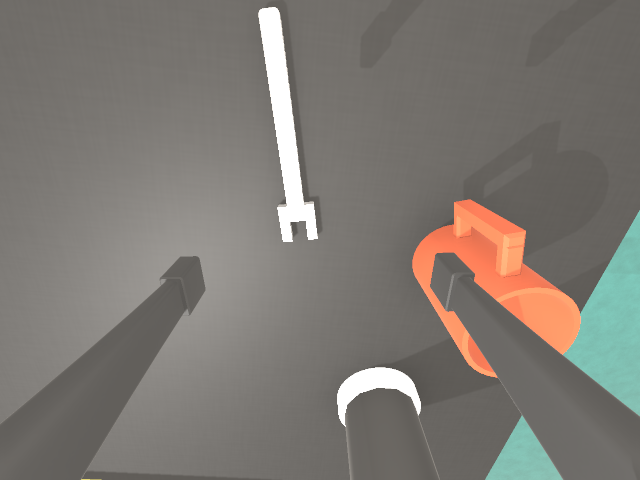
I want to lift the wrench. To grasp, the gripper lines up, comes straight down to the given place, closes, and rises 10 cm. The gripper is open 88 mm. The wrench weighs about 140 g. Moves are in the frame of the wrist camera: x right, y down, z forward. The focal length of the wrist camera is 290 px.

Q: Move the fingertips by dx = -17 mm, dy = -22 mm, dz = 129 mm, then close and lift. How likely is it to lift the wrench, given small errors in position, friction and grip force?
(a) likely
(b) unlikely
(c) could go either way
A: c

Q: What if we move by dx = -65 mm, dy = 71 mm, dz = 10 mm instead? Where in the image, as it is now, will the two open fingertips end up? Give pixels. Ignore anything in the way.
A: (57, 440) and (267, 436)

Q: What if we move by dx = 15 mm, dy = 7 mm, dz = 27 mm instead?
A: (258, 281) and (442, 279)

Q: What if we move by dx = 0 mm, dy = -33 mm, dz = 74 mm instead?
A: (249, 208) and (387, 206)

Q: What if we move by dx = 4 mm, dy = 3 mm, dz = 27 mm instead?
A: (234, 273) and (418, 271)

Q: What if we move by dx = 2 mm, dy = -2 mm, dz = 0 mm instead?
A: (209, 269) and (438, 266)

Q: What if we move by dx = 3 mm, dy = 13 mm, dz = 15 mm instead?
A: (222, 298) and (424, 295)

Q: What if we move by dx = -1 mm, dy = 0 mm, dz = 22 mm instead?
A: (219, 268) and (410, 265)
